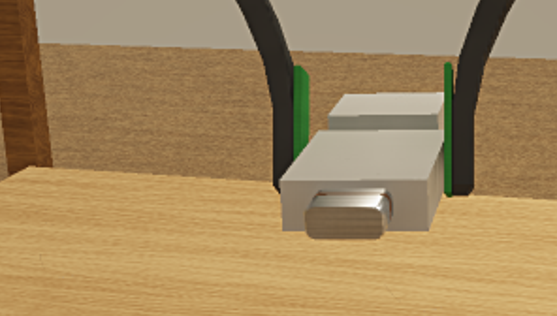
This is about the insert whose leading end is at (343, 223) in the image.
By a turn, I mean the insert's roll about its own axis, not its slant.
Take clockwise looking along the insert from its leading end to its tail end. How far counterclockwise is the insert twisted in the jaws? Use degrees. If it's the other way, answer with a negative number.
1

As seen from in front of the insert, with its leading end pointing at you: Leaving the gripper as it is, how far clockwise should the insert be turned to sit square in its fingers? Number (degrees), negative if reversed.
1
